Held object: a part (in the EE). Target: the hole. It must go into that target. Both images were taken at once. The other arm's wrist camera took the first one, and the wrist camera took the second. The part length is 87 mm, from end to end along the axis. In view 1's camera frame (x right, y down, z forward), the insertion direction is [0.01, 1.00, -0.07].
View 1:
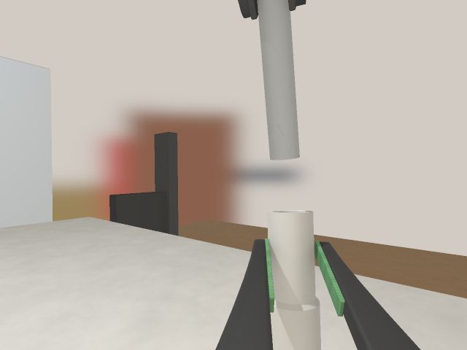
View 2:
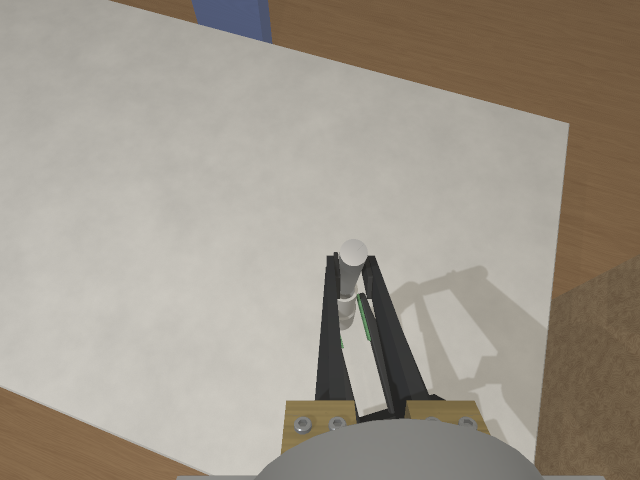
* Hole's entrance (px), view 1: (289, 211)
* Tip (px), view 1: (284, 158)
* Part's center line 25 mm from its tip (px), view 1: (280, 95)
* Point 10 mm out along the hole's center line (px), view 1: (289, 188)
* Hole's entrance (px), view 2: (344, 288)
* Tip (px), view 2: (345, 285)
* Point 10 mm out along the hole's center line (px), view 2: (344, 283)
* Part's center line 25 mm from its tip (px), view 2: (347, 278)
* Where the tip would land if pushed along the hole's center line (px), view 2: (343, 297)
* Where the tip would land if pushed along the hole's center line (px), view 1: (286, 212)

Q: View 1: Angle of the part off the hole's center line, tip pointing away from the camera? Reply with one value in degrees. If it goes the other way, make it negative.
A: +13

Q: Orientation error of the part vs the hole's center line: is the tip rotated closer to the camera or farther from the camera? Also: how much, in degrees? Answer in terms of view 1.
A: 13° farther

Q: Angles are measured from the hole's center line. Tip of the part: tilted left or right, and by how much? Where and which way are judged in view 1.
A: Right by 3°

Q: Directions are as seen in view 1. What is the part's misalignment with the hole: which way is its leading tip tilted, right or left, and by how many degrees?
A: Right, 3 degrees

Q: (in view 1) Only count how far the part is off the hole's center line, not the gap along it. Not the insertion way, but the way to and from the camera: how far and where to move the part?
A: 6 mm farther from the camera

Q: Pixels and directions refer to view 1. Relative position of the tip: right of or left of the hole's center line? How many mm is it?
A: 2 mm left

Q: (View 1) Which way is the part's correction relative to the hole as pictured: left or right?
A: Right
